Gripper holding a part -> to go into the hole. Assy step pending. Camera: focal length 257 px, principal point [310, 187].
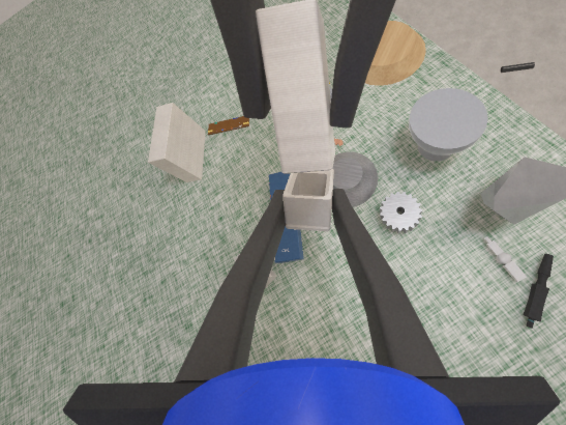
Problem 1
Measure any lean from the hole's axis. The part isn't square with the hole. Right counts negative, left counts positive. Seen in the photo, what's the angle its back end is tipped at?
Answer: 6°
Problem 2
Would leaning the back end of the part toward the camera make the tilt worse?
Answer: No
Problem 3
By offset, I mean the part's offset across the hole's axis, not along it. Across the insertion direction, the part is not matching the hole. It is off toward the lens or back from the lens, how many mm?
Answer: Toward the lens, 43.3 mm.
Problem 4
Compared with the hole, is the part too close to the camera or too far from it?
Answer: Too close
